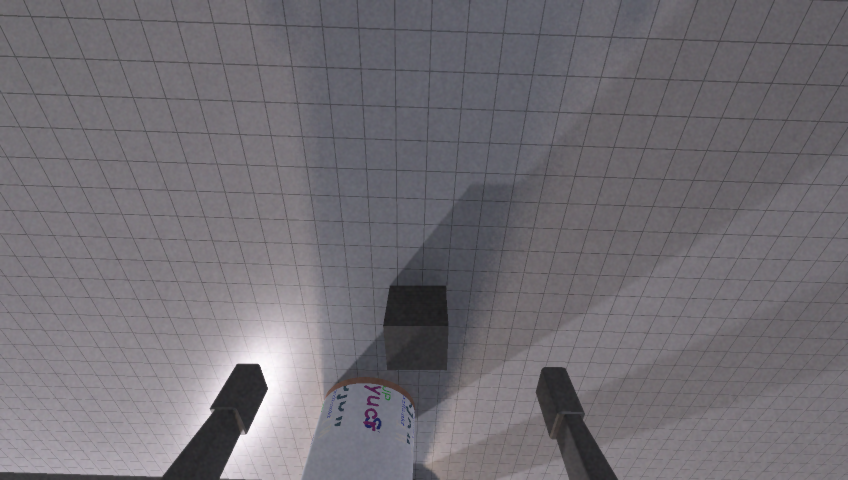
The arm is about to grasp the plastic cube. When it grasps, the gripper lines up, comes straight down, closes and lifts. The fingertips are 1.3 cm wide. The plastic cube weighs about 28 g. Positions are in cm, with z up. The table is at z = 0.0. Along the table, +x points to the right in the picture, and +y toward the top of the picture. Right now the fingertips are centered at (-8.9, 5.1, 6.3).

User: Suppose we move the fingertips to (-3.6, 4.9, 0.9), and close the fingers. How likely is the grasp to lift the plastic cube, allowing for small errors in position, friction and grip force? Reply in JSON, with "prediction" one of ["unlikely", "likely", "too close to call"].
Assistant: {"prediction": "unlikely"}
